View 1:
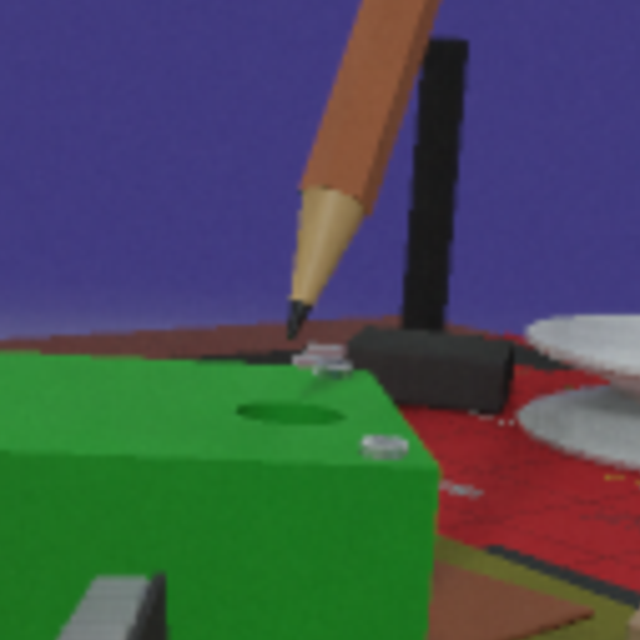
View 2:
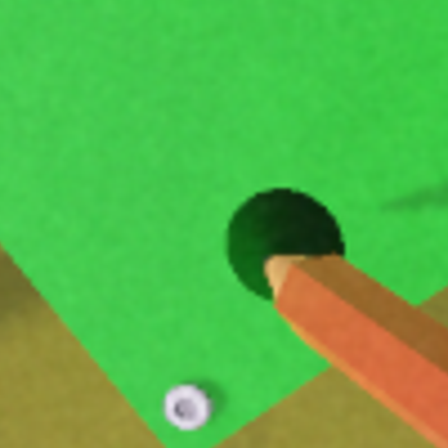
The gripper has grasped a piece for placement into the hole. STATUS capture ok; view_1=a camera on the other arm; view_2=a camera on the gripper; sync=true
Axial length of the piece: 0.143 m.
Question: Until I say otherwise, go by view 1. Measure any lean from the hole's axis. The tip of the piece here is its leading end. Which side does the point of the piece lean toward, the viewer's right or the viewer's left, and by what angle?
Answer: The viewer's left, 14°
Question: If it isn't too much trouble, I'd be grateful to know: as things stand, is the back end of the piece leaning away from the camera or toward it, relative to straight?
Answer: Away
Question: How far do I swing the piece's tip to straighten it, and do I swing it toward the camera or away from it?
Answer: 26°, away from the camera
